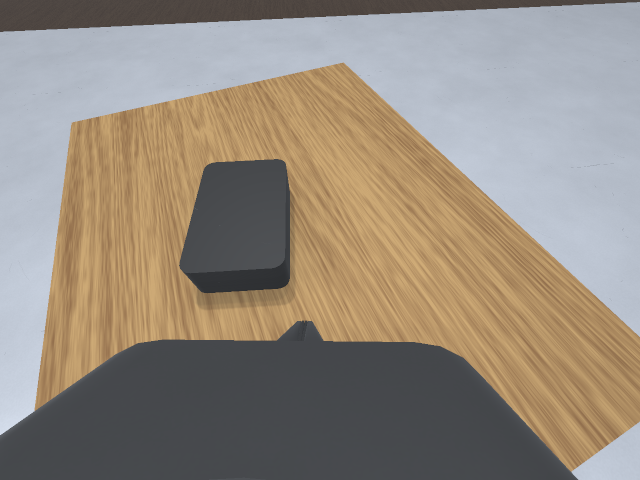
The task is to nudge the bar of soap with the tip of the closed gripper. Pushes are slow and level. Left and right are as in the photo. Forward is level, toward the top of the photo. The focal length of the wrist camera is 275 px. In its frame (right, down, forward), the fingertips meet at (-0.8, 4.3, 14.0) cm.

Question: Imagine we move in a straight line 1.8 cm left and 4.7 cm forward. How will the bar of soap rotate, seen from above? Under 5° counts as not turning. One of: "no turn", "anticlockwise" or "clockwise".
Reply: anticlockwise

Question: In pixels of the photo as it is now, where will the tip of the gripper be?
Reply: (278, 248)

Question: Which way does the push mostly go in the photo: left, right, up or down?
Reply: up

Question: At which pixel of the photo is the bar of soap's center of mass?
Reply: (244, 220)

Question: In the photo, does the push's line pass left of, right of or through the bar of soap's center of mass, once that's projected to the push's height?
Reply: Right of it
